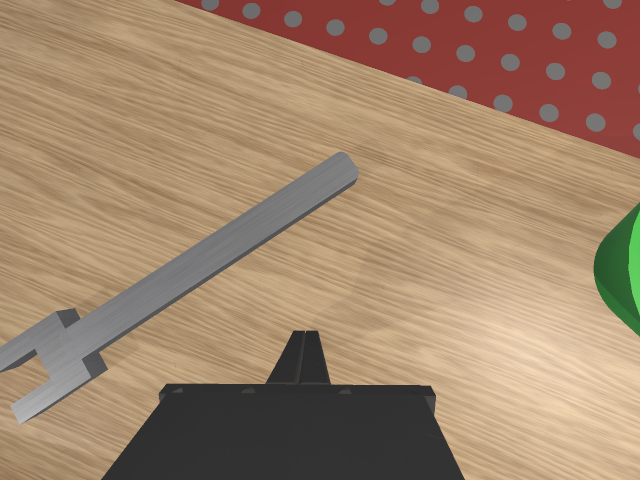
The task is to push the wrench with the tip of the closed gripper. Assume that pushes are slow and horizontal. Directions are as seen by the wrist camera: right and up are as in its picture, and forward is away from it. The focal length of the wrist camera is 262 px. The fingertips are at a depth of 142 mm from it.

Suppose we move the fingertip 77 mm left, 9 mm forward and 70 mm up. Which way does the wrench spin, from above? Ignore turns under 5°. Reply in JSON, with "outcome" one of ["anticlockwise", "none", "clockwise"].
{"outcome": "anticlockwise"}

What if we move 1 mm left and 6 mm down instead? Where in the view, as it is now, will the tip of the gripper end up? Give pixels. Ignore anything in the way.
(303, 355)

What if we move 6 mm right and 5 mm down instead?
(317, 352)

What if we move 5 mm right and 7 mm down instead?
(314, 356)
